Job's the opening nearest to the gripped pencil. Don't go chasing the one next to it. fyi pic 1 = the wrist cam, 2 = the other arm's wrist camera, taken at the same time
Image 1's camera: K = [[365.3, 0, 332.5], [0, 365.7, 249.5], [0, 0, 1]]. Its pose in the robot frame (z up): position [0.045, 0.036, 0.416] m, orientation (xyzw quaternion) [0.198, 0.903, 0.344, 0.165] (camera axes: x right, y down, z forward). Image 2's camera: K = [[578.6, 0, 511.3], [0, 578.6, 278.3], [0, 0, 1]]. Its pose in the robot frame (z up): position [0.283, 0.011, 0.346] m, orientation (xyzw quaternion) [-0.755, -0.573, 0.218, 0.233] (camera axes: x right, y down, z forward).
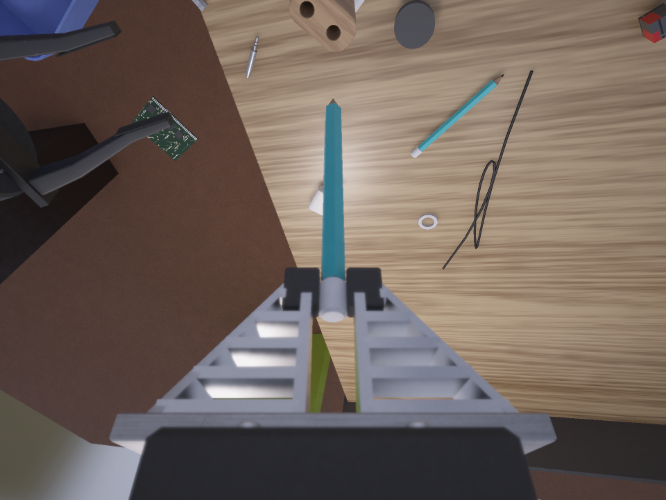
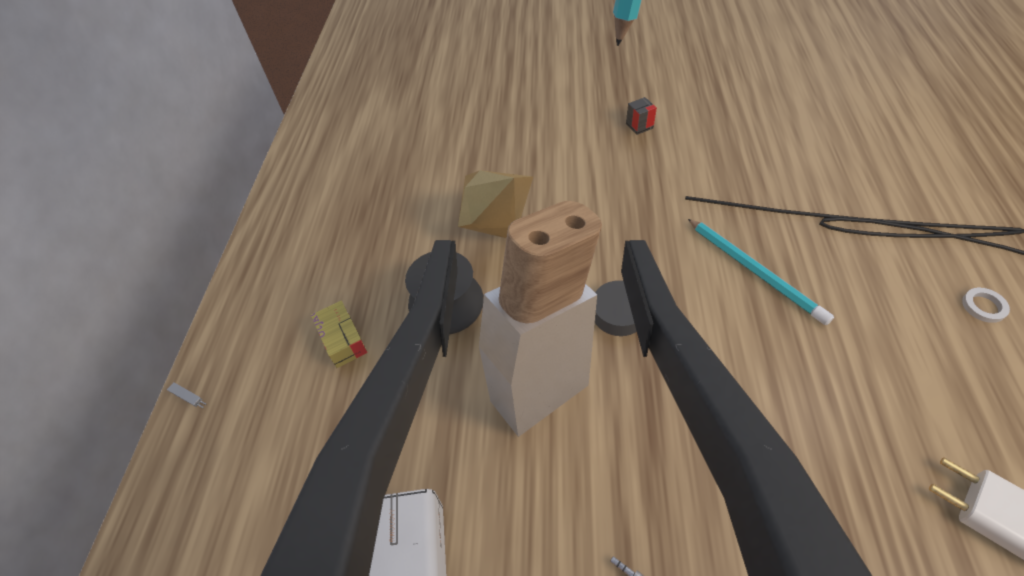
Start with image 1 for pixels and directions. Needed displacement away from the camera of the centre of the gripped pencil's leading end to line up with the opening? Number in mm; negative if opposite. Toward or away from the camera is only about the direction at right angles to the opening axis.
-0.1

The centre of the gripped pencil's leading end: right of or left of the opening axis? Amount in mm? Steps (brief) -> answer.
Leading end at (333, 99), opening at (333, 32)
Gap along the axis ≈ 82.1 mm
Pushed straight in, it lands at (333, 33)
Its miss has a component of 0.4 px left
Scale that way ≈ 1.53 px/mm
Offset = 0.4 / 1.53 = 0.3 mm
=> 0.3 mm left

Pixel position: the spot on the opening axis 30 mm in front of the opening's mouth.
(333, 53)

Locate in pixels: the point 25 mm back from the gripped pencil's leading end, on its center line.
(333, 127)

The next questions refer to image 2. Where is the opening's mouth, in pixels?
(575, 221)

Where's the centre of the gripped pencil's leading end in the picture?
(617, 45)

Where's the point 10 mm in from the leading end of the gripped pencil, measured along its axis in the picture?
(624, 16)

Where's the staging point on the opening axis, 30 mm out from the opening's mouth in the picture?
(588, 167)

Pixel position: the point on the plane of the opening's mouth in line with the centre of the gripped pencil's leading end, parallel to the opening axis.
(575, 222)
